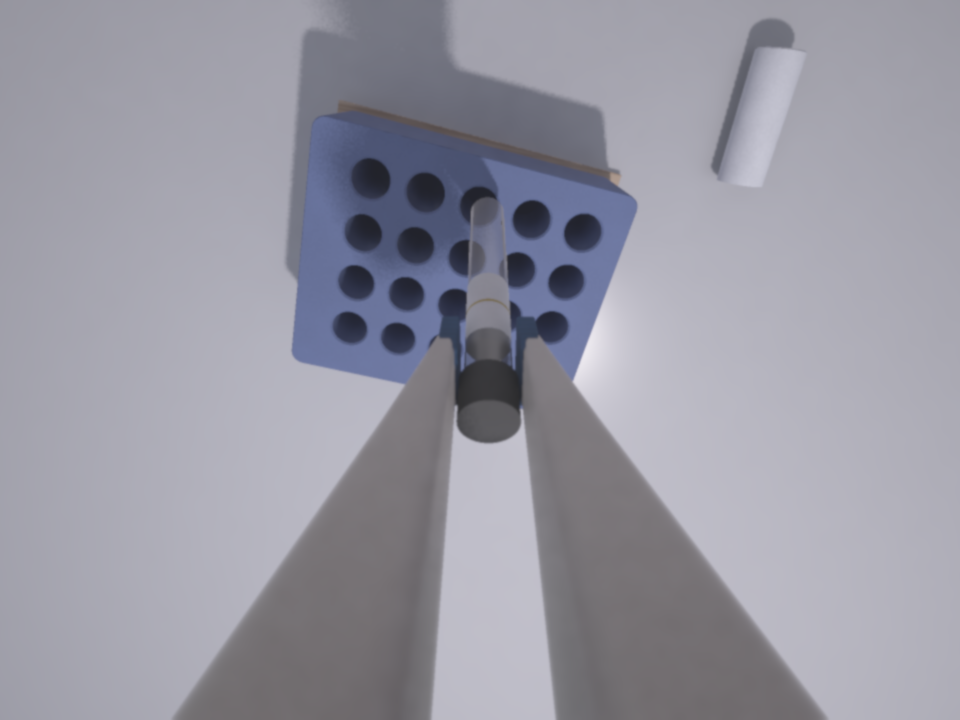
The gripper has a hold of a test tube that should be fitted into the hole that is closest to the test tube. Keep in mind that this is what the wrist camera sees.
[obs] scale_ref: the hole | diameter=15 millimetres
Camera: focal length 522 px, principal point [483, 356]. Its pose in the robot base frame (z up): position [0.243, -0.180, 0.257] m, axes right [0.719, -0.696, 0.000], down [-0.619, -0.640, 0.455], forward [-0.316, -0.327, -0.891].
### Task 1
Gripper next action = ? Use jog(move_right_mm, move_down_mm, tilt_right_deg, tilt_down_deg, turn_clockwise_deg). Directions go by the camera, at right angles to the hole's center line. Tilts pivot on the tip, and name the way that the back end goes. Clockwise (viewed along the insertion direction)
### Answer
jog(-3.1, -0.1, 0, -15, 0)
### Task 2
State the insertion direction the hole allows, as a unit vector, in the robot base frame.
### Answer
[0.00, 0.00, -1.00]
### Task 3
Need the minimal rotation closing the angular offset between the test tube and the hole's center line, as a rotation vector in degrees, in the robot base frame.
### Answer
[-10, 10, 0]
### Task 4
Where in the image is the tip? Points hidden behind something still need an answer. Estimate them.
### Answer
[487, 211]
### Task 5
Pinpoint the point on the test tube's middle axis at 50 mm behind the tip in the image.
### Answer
[487, 288]
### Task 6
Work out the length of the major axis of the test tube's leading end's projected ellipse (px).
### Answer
29 px
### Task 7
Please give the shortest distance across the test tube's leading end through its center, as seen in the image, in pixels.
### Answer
27 px
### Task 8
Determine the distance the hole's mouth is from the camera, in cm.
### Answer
21.1 cm
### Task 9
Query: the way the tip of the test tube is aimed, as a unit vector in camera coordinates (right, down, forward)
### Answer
[0.00, -0.66, 0.75]
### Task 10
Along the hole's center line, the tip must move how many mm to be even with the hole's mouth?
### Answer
Can't tell exactly when looking along the axis: about 0 to 20 mm. A look from the side would help.
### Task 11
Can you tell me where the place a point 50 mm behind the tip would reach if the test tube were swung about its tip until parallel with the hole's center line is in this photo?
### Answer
[488, 248]
